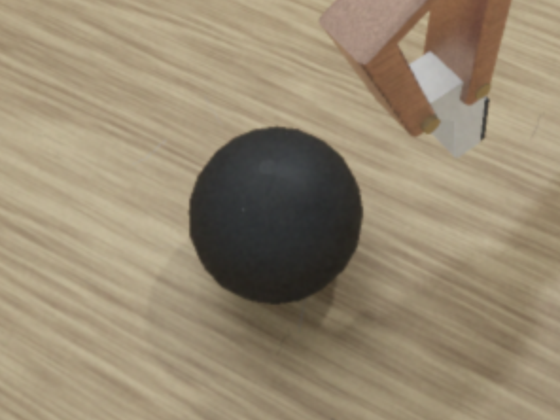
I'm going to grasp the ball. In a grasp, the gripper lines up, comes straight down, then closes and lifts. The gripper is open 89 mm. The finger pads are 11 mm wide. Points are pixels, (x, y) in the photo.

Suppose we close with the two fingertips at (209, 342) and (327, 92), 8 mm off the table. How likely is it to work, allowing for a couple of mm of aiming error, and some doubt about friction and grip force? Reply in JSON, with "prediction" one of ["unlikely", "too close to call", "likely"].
{"prediction": "likely"}
